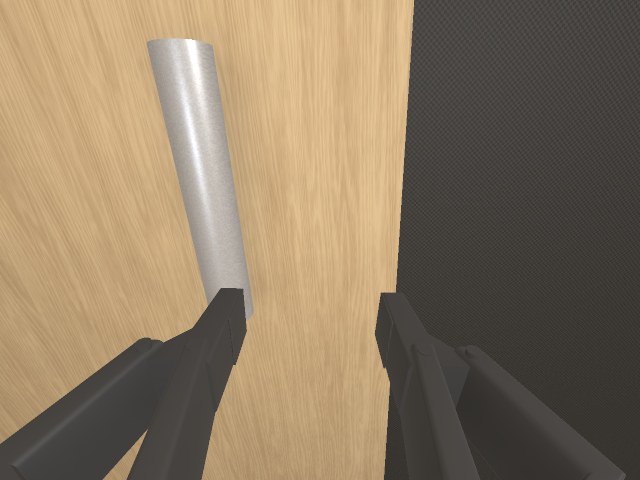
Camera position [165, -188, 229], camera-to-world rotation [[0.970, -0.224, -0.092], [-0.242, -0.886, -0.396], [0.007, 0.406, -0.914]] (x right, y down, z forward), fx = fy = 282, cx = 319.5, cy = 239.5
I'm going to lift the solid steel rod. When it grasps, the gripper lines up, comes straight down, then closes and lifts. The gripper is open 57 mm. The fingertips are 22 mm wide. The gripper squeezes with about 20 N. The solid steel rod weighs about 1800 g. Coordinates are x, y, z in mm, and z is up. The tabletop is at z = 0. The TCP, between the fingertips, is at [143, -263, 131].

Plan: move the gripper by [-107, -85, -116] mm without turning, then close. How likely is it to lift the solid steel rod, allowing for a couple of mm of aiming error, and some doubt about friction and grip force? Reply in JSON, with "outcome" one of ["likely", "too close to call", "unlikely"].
{"outcome": "unlikely"}
